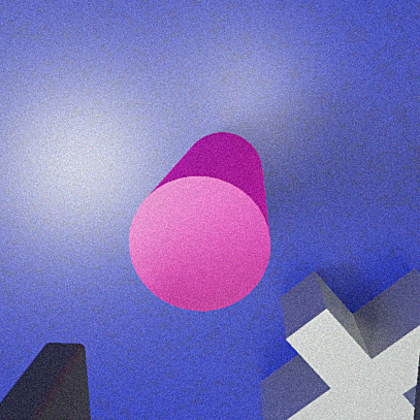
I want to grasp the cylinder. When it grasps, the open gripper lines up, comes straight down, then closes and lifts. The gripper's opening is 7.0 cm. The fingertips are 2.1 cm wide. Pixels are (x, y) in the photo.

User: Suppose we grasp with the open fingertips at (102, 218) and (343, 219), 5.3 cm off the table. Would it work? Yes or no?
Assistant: Yes
